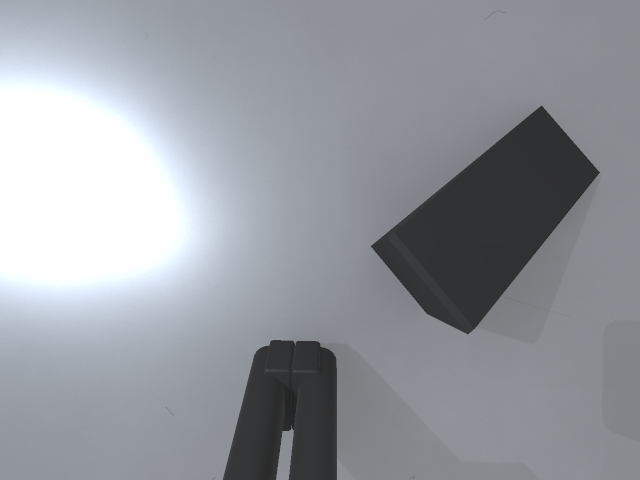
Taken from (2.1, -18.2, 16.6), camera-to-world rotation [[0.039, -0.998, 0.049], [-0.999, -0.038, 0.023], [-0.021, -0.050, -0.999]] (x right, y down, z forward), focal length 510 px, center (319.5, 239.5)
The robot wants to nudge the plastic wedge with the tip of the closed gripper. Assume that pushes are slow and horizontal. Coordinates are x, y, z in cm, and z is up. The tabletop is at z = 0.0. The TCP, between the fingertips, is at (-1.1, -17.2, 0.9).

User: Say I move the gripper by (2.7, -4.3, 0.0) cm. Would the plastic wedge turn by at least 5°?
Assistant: Yes

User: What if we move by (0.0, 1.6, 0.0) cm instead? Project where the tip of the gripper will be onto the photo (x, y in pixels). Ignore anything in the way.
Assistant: (241, 367)

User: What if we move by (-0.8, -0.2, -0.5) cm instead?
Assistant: (302, 392)

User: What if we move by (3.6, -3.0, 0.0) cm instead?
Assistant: (396, 254)

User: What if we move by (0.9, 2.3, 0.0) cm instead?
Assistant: (220, 335)
